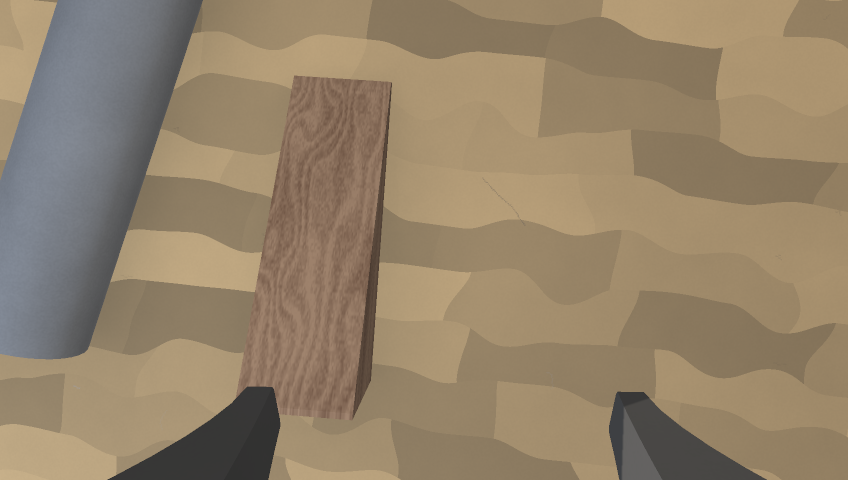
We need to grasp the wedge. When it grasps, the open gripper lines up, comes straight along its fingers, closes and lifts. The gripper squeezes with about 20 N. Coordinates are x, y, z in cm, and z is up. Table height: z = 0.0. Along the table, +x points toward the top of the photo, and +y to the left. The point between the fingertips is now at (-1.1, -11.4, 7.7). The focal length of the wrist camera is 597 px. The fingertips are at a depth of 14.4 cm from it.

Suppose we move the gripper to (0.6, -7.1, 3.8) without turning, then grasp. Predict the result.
It's held firmly, and lifts cleanly.
